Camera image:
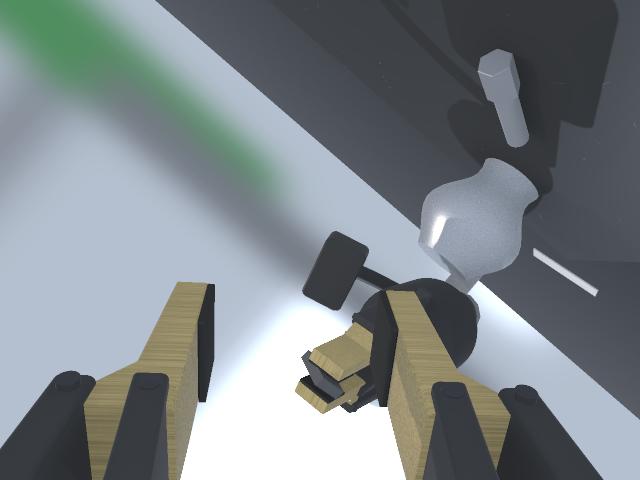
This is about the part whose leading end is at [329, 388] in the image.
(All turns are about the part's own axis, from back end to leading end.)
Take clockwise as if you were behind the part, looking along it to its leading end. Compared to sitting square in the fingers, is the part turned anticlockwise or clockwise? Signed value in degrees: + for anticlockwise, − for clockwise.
+25
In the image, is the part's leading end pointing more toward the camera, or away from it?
toward
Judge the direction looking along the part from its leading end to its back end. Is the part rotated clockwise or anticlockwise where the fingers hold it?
clockwise
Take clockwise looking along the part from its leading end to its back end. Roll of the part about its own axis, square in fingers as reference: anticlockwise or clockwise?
clockwise
